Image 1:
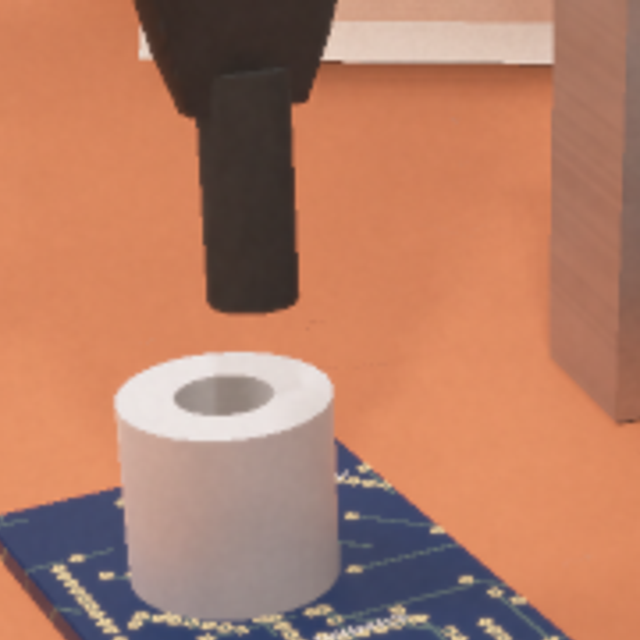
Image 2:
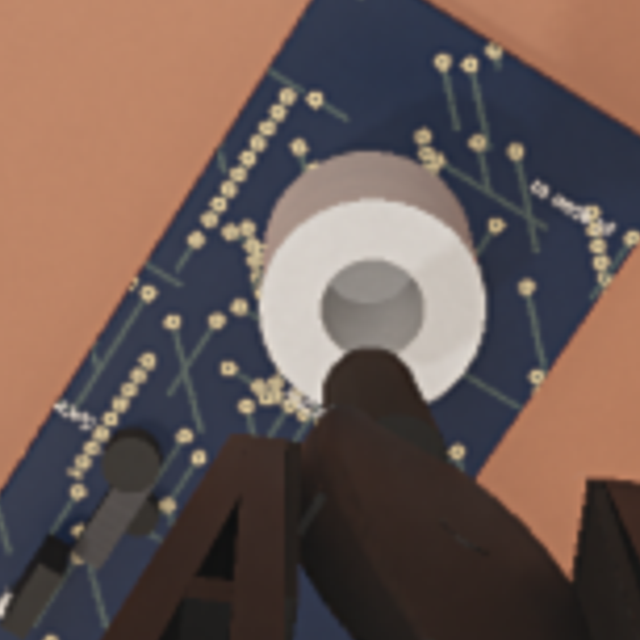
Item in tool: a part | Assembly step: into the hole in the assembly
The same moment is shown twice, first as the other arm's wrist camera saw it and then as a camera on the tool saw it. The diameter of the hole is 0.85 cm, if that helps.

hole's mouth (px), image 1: (224, 395)
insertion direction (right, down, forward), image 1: [0.06, 0.82, 0.57]
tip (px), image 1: (253, 302)
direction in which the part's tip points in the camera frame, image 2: [-0.08, -0.19, 0.98]
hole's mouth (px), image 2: (372, 309)
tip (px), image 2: (368, 392)
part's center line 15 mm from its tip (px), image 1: (243, 110)
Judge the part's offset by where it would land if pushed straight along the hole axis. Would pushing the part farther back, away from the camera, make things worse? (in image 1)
No
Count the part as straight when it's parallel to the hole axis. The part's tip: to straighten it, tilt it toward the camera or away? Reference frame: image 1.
Away, by 6°.
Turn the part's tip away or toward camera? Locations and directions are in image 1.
away
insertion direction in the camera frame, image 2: [0.01, -0.25, 0.97]
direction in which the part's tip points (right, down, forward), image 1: [0.06, 0.87, 0.49]
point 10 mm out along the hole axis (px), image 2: (375, 349)
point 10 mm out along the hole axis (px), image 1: (216, 278)
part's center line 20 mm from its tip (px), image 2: (400, 475)
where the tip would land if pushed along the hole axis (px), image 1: (258, 405)
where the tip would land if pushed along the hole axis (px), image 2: (366, 355)
